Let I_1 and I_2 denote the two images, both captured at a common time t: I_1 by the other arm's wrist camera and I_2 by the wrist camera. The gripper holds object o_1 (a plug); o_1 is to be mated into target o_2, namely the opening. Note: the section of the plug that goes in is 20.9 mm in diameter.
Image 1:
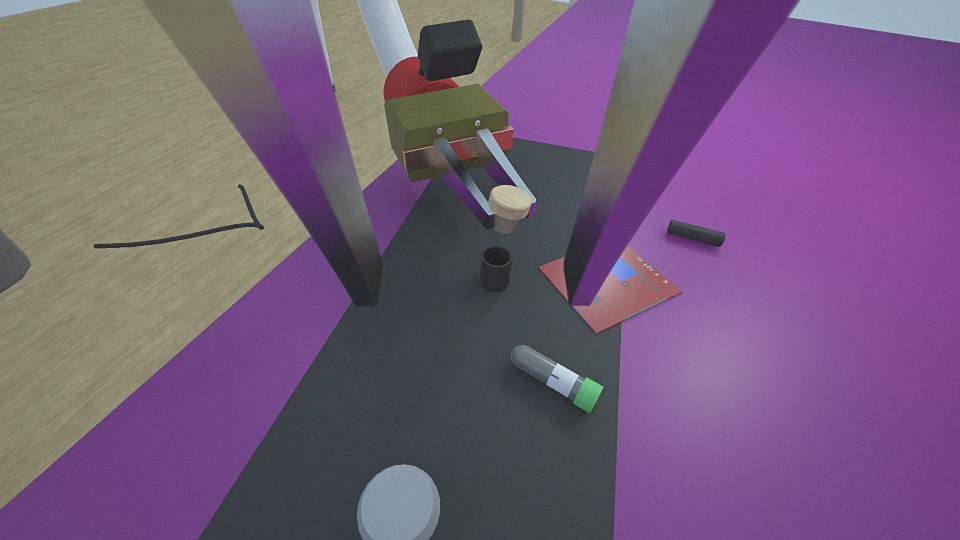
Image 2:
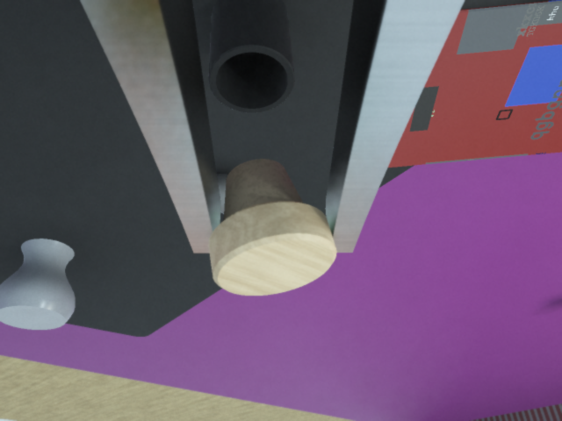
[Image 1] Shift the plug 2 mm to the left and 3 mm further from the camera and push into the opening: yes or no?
No. Tilt the plug's back end 8.0° to the left and 3.0° nearer to the camera, pivoting on its leading end. Then make that move, and push it straight in.
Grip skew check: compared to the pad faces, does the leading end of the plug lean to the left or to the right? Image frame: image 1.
left
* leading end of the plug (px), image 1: (502, 226)
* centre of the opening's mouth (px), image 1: (496, 256)
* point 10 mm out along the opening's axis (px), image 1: (497, 246)
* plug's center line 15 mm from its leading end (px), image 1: (507, 210)
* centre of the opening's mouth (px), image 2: (252, 82)
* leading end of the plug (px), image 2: (256, 178)
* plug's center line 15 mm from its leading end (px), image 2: (266, 226)
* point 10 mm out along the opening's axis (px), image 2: (252, 106)
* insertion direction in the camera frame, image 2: [-0.06, -0.83, 0.56]
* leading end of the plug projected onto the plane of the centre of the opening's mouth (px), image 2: (253, 91)
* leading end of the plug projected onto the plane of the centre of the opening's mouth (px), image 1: (499, 258)
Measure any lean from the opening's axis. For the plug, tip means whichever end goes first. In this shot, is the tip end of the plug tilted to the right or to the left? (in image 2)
It's tilted to the left.
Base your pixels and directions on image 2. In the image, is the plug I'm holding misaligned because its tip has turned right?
No
